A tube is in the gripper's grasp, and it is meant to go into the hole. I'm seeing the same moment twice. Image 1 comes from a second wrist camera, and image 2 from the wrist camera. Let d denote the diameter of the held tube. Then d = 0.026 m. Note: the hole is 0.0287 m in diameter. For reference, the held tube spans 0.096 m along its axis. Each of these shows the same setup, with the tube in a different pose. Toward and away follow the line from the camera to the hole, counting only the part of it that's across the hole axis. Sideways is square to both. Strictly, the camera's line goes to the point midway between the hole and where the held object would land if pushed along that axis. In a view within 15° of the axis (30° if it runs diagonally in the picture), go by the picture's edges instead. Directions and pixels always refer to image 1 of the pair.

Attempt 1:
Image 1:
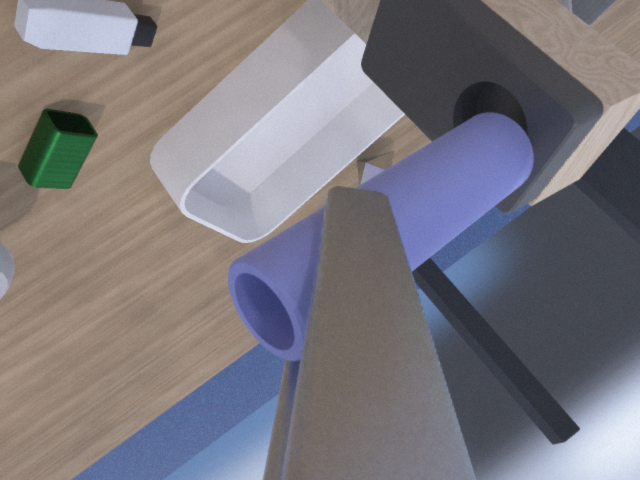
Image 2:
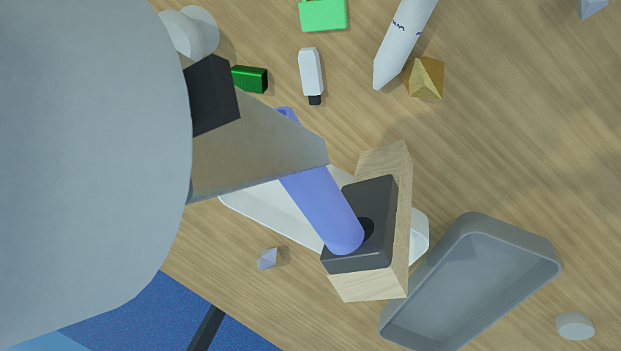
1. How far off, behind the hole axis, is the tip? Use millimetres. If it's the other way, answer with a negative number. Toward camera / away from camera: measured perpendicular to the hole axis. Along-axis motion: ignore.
0.0
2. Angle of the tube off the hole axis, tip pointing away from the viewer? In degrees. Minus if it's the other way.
+6
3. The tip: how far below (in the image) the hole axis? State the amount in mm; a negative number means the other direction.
+8.0

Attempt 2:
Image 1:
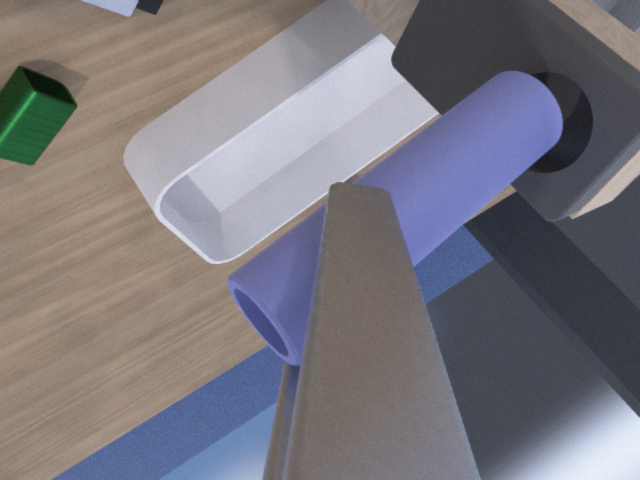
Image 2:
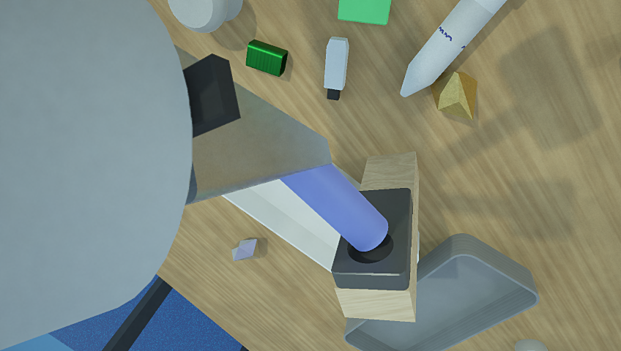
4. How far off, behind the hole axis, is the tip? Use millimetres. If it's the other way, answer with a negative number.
+2.8
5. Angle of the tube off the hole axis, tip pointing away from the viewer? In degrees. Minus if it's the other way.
-13
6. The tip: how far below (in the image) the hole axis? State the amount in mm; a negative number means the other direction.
-4.3

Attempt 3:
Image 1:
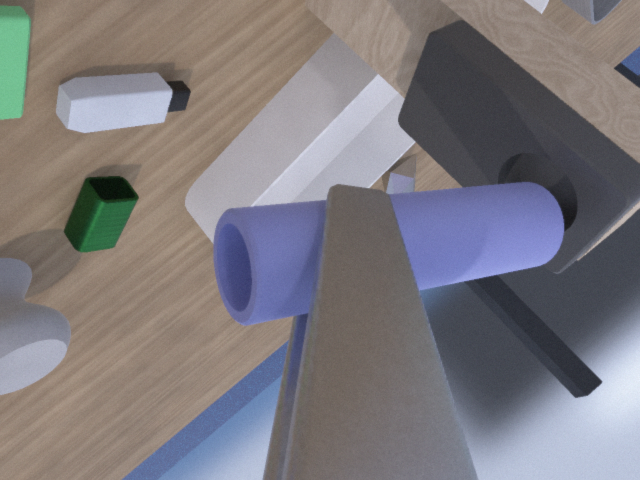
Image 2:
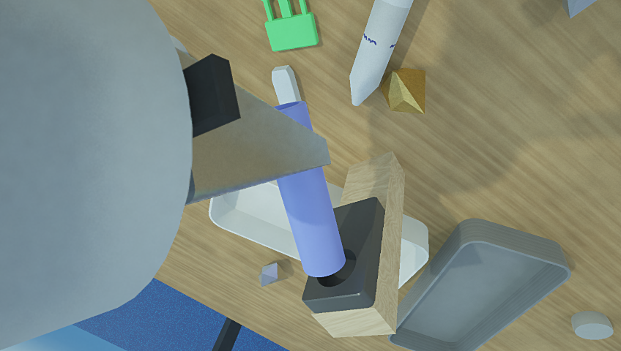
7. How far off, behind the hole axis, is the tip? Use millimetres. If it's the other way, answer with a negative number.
-1.2
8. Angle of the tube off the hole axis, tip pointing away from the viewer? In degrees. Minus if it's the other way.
+10
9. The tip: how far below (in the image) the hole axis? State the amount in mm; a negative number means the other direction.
+5.8

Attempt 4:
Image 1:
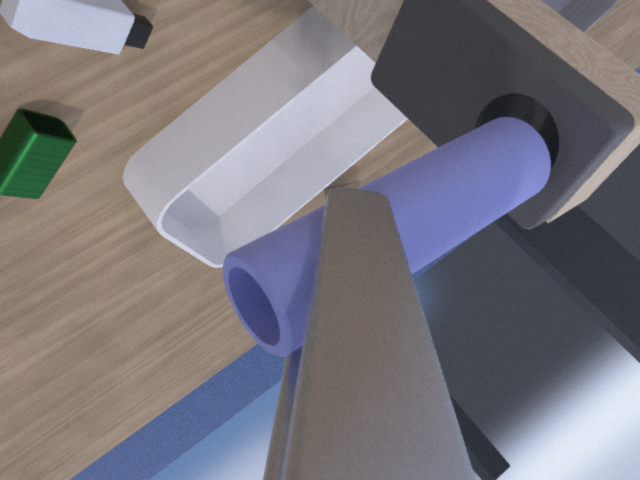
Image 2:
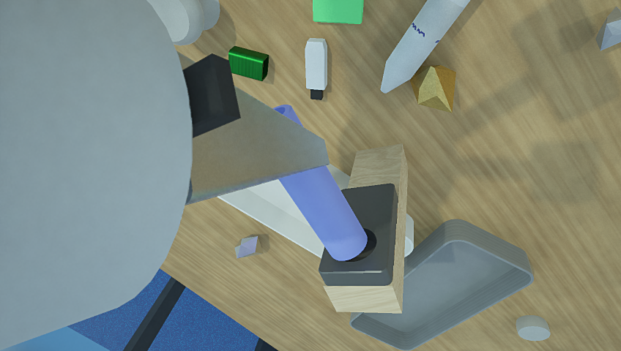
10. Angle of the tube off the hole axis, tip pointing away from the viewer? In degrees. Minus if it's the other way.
-7
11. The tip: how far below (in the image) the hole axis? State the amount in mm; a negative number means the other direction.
+4.7

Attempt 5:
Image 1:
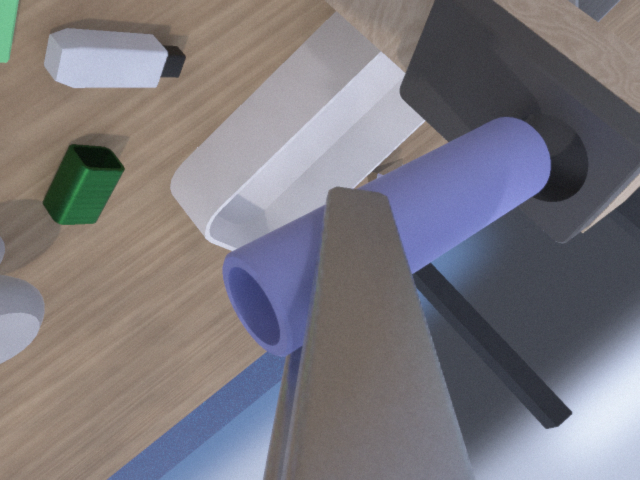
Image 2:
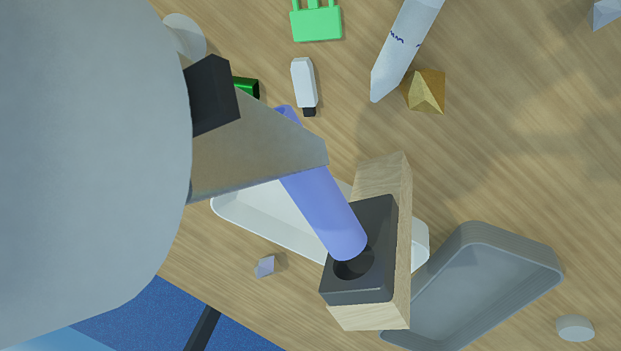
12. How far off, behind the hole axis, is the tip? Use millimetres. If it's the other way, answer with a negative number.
+1.8
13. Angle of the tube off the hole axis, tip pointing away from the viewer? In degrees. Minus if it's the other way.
0
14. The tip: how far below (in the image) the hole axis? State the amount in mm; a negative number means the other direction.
-5.1

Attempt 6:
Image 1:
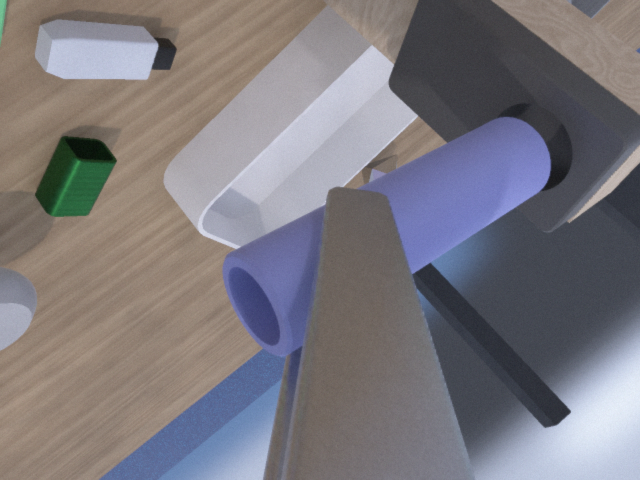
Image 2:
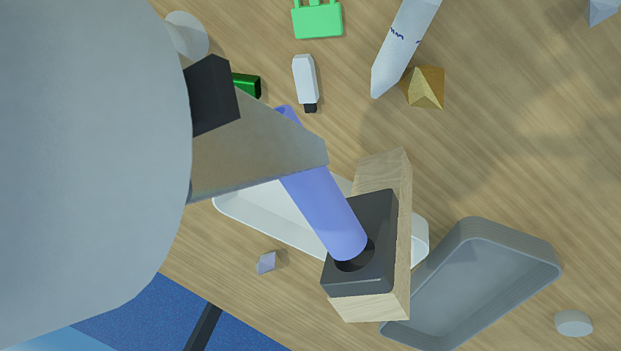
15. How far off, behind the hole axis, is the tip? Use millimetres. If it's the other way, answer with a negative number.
0.0
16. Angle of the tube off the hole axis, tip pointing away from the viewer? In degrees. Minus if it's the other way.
0
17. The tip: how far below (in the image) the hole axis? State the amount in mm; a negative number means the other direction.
0.0
